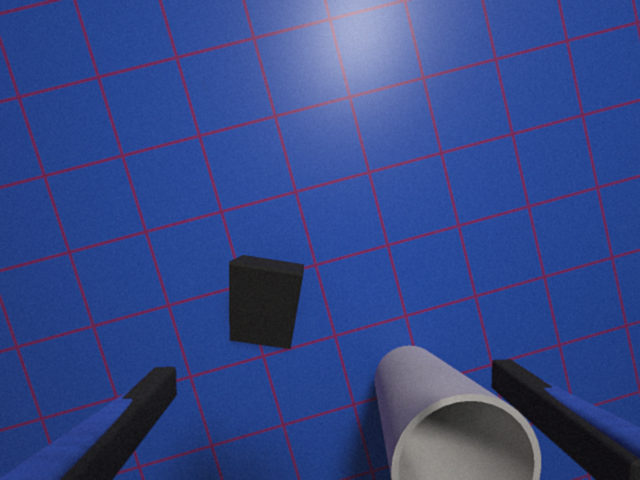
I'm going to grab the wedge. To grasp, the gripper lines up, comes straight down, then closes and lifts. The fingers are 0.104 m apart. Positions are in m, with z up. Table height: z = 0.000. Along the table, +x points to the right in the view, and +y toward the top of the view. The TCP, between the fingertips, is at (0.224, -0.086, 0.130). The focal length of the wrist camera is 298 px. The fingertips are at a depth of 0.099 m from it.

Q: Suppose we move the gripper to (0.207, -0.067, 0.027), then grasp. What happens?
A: It slips out as the fingers close.

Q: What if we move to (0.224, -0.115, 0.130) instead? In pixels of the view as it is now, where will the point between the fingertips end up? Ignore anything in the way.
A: (337, 460)

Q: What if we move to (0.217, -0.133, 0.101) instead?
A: (313, 447)

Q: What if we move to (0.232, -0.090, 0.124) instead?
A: (357, 377)

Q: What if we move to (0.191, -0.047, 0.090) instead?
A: (256, 249)
